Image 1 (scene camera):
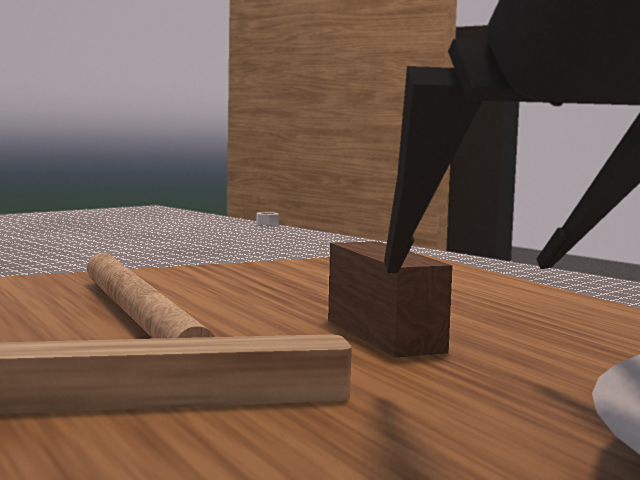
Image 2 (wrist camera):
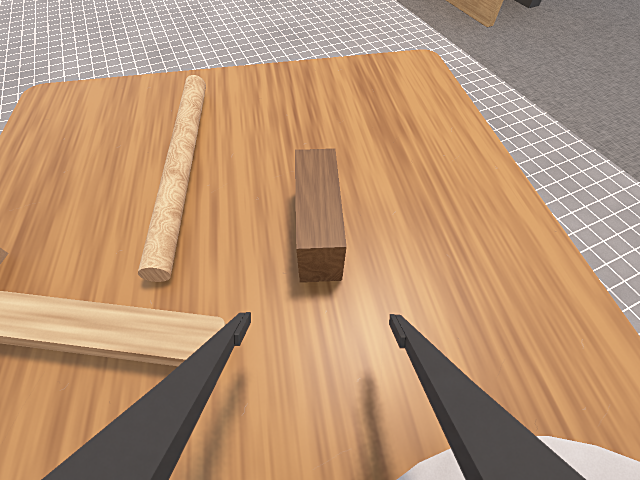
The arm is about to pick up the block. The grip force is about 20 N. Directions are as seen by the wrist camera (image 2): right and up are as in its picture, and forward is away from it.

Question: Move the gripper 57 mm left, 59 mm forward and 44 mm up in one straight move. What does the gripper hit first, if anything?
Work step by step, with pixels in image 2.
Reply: Path of the gripper's tip: [320, 318] to [228, 225]
Height above the table: 47 mm to 22 mm
After 55 mm, a finger hits the block at [315, 253].
Answer: The block
